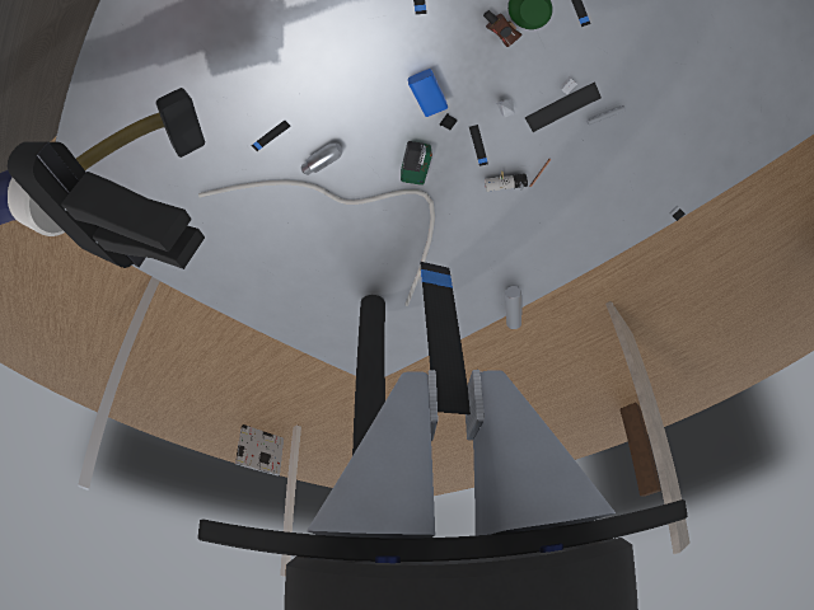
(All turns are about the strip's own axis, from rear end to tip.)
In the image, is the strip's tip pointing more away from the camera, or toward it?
Away
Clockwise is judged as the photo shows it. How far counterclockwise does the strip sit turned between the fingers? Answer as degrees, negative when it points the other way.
-18.8
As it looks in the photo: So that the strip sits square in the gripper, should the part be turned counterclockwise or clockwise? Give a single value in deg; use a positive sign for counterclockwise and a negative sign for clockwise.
18.8
